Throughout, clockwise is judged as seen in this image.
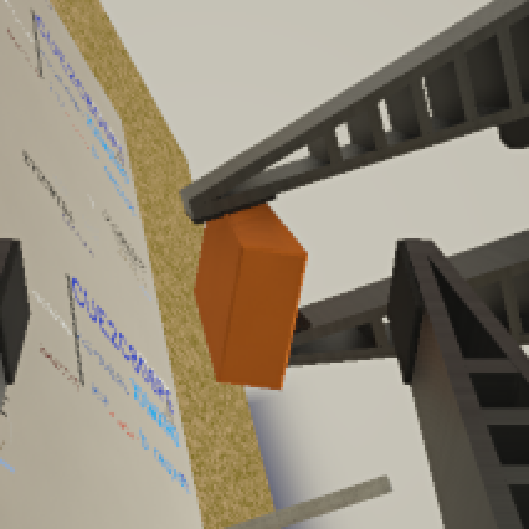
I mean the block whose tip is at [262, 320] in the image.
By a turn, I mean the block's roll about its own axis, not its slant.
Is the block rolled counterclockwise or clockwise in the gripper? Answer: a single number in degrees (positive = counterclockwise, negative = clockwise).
-25
